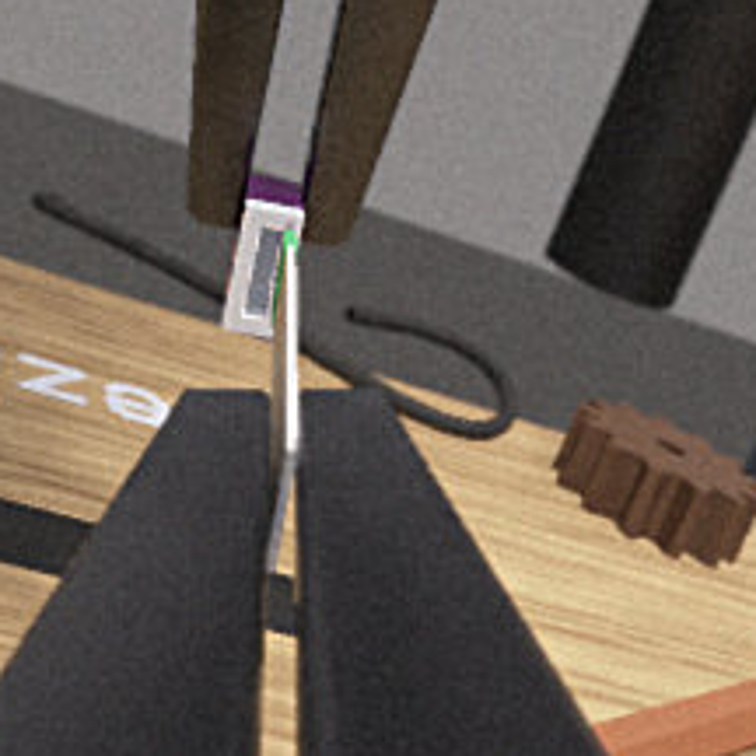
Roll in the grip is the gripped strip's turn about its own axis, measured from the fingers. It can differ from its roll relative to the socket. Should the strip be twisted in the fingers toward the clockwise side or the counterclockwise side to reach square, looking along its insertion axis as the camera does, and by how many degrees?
the counterclockwise side, 9 degrees

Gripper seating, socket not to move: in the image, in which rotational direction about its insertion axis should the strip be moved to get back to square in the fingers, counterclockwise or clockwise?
Counterclockwise

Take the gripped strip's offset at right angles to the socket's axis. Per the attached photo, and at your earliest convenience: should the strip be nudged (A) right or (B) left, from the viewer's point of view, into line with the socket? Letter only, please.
B

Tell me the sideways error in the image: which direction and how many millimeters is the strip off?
Right, 2 mm

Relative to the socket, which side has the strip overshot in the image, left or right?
Right

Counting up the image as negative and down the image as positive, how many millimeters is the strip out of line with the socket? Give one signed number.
-3 mm

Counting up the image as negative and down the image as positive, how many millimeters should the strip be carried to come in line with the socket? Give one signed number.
+3 mm

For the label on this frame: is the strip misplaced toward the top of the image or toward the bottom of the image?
Top

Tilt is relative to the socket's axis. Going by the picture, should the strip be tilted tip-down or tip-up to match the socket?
tip-down
